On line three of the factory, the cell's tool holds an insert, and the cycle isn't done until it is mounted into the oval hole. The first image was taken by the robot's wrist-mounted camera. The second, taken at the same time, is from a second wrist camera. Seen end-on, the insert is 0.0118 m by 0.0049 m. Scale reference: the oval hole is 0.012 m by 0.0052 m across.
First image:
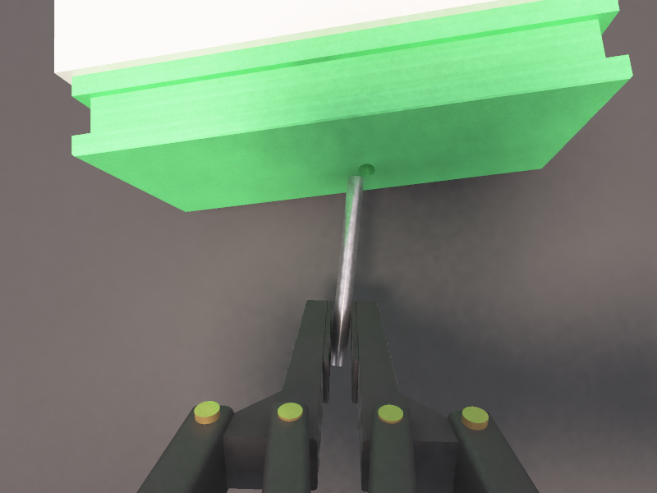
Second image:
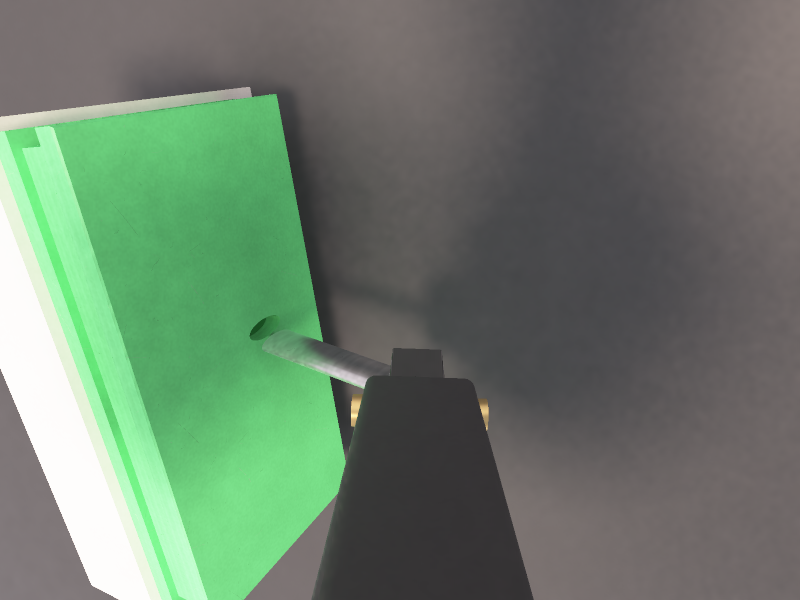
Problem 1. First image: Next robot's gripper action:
Tilt the insert's back end 11° right, pivoting on its tip. Twist it 6° counterclockwise, as seen from its back end. Move the insert 3.5 mm right. Then push it straight in.
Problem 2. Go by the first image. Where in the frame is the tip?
(355, 181)
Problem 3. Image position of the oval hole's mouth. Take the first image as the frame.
(366, 170)
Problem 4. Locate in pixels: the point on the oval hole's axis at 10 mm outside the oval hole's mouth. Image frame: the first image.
(369, 202)
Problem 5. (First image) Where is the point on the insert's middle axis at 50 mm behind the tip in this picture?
(338, 350)
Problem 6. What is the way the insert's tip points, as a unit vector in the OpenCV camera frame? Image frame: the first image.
[0.10, -0.99, 0.14]
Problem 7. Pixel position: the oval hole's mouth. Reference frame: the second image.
(265, 327)
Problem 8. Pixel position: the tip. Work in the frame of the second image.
(276, 340)
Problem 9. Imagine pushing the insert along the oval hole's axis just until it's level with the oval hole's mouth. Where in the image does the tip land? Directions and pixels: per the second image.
(268, 339)
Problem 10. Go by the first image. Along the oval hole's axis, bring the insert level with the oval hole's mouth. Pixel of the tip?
(354, 172)
